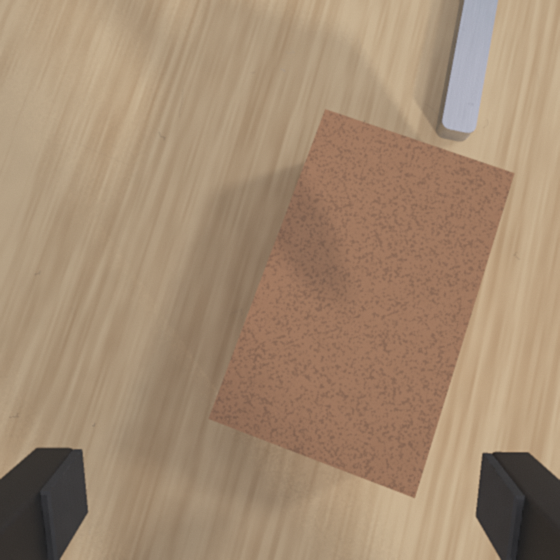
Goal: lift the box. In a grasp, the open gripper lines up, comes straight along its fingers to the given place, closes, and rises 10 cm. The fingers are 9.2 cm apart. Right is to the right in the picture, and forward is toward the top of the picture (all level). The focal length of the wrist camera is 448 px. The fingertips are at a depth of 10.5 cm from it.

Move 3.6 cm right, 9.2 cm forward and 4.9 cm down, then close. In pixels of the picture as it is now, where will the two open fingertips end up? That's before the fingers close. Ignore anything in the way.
(253, 182) and (501, 183)

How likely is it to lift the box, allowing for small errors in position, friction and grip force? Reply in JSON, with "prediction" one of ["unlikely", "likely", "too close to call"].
{"prediction": "likely"}

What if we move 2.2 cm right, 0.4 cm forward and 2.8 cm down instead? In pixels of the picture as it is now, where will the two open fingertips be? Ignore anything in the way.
(202, 437) and (512, 440)

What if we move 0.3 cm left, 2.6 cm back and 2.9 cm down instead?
(115, 542) and (430, 545)

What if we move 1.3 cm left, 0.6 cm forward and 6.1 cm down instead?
(124, 414) and (372, 416)

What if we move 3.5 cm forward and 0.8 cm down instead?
(107, 332) and (456, 335)

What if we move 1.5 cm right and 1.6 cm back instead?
(148, 552) and (549, 556)
